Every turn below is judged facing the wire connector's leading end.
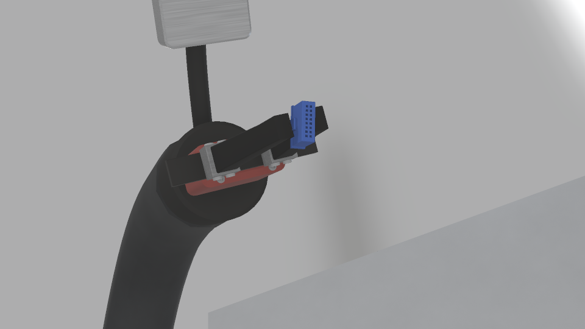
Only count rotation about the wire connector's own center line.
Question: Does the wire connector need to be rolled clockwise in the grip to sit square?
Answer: No
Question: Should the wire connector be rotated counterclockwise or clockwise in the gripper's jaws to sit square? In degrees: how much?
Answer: 16.7° counterclockwise
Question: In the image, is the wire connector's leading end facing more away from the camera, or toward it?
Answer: Toward
